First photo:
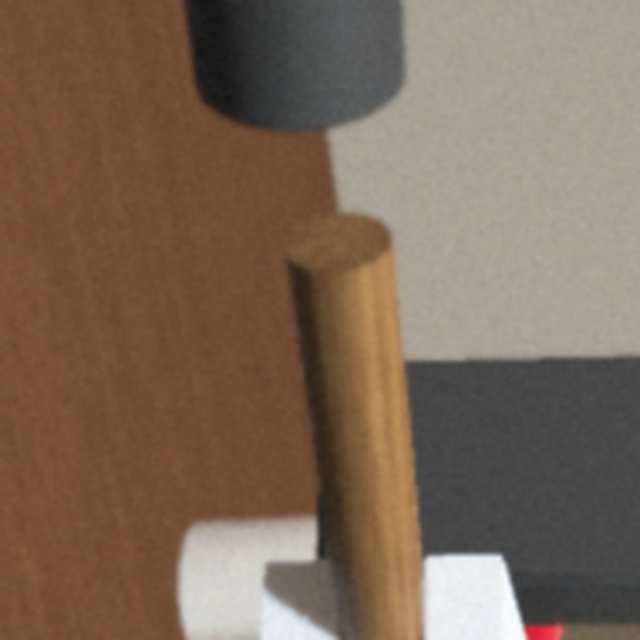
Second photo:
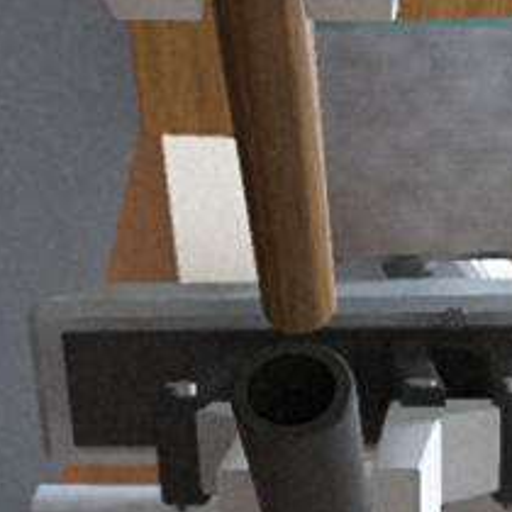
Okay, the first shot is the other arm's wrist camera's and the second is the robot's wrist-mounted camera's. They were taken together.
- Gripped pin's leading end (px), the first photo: (338, 241)
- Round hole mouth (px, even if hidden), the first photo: (301, 82)
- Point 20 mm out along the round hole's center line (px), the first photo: (324, 344)
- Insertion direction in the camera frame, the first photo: [0.00, -0.73, -0.68]
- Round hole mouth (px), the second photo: (291, 389)
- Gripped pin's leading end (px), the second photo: (299, 304)
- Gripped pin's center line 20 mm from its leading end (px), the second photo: (277, 131)
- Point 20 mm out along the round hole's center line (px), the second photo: (262, 245)
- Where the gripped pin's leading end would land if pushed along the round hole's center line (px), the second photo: (310, 371)
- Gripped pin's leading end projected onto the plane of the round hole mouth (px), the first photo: (328, 100)
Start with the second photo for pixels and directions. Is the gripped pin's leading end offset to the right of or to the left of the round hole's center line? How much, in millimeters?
2.2 mm right
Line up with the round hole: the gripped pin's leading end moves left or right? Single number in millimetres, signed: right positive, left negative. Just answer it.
-2.2
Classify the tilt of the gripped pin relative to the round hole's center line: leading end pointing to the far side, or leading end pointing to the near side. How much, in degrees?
0.0°
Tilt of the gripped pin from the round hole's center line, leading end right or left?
Left
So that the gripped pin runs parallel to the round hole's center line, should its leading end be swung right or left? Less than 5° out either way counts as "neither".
neither
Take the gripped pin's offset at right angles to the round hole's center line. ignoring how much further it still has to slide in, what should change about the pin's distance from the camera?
make it closer
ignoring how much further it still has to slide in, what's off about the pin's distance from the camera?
it's too far
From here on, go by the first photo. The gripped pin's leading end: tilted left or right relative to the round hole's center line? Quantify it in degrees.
2.0° left
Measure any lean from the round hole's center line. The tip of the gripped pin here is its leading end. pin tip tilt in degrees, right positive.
-2.0
